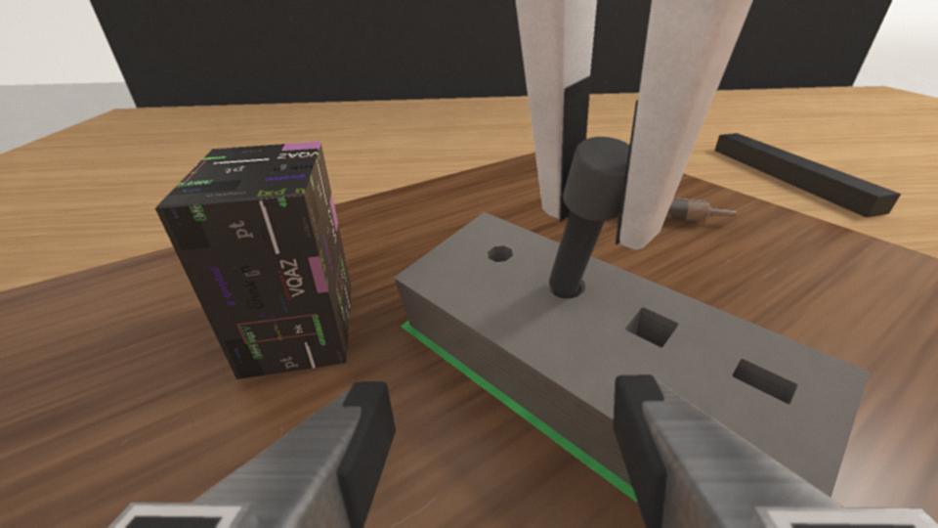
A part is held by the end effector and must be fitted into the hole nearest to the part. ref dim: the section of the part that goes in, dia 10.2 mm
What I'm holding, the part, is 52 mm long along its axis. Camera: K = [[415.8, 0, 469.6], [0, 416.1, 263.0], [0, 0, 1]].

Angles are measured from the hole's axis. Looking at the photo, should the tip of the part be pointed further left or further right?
It should be pointed further right.
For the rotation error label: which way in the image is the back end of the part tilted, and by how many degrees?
Right, 11°
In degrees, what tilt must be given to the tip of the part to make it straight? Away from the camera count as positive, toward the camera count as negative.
-7°
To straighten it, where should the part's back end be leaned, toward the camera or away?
It should be leaned away from the camera.
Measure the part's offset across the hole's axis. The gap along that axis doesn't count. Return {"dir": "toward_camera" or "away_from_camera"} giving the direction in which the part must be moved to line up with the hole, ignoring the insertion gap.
{"dir": "away_from_camera"}
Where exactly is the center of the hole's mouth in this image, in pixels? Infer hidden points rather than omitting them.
(566, 285)
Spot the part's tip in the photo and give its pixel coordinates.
(563, 282)
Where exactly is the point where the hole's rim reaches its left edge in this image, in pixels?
(551, 285)
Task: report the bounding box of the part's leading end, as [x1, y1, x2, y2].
[548, 271, 578, 294]
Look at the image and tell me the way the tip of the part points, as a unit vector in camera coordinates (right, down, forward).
[-0.04, 0.64, 0.76]
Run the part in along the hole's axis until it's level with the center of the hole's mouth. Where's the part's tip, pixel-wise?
(563, 289)
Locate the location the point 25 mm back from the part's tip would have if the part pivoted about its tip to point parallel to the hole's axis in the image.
(565, 223)
